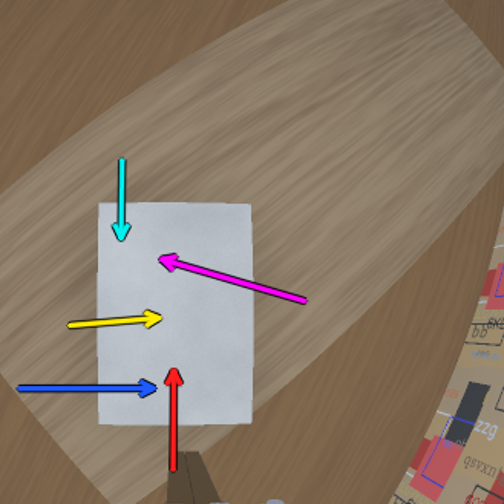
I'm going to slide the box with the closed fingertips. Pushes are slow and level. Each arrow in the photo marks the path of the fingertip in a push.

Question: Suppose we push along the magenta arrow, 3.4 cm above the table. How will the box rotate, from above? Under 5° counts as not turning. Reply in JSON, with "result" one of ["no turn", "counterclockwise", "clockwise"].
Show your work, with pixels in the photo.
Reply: The push goes from (304, 301) to (161, 259).
In the photo, it goes mostly left.
The center of mass is at (174, 313).
The push's line passes above the center of mass.
Pushing left, above the center of mass, turns it counterclockwise.
Answer: {"result": "counterclockwise"}
